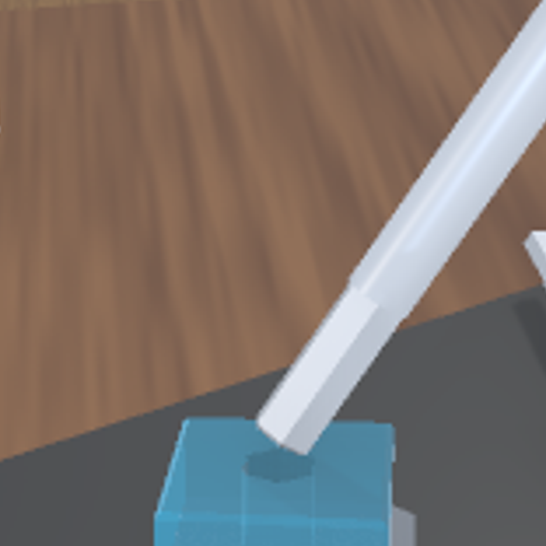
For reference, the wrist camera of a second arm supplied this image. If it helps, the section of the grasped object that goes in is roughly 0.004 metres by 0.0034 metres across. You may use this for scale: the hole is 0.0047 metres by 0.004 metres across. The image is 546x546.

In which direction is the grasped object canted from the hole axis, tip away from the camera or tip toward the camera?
toward
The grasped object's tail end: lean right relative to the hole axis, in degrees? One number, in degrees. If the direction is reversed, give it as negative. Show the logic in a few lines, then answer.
Tip at [279, 438]
20 mm back along its center line: [479, 152]
If it were straight, that would be at [278, 105]
The difference has a component of 205.8 px right
At about 18.3 px/mm, that's 205.8 / 18.3 = 11.2 mm
Its tail end leans asin(11.2 / 20) = 34° that way, so its tip points left
Answer: 34
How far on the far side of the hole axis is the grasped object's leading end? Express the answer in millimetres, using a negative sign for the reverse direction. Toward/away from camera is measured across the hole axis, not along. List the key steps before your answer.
Tip at [279, 438], hole at [279, 465]
Gap along the axis ≈ 1.1 mm
Pushed straight in, it lands at [279, 454]
Its miss has a component of 10.5 px away from the camera
Scale that way ≈ 7.33 px/mm
Offset = 10.5 / 7.33 = 1.4 mm
Answer: 1.4
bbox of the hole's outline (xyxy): [243, 449, 314, 482]
